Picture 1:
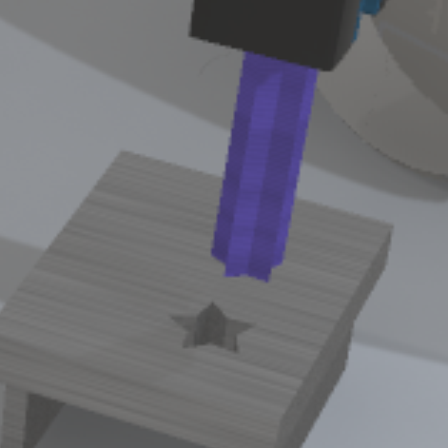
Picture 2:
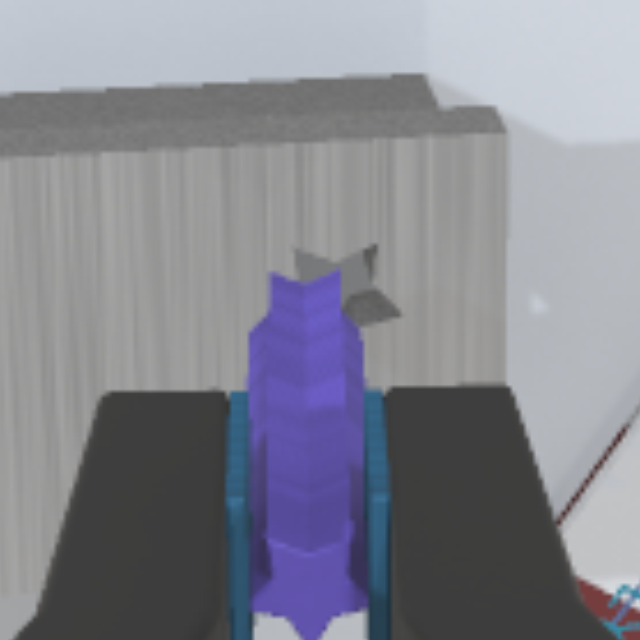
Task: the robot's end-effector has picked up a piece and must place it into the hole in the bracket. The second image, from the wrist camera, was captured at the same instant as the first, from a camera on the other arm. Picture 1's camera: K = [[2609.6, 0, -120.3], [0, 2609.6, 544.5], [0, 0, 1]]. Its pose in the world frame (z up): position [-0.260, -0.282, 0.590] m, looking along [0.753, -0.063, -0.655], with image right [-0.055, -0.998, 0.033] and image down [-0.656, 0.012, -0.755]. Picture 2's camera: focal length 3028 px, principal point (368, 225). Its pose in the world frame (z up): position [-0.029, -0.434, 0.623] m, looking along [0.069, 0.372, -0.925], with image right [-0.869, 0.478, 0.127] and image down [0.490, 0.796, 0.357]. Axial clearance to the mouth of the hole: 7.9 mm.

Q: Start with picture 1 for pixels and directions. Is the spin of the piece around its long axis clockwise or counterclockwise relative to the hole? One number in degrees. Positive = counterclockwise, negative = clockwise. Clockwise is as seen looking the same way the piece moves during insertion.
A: 0
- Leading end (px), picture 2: (304, 313)
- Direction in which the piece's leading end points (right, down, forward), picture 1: [-0.07, 0.81, 0.58]
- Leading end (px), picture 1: (246, 266)
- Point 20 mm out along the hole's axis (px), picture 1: (231, 189)
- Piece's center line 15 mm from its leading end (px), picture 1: (266, 153)
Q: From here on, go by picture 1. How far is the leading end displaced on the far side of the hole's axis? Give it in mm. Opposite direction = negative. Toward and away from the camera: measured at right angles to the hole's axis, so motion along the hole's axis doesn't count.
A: 3
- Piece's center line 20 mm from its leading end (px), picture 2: (306, 425)
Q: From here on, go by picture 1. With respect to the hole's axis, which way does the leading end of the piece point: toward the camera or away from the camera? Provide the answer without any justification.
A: Toward
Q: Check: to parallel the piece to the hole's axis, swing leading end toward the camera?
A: No
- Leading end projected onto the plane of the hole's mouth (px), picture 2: (294, 275)
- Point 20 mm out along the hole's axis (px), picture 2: (368, 403)
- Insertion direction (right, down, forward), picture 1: [-0.03, 0.75, 0.66]
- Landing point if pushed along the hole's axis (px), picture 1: (238, 319)
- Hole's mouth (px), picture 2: (336, 299)
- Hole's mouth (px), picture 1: (211, 328)
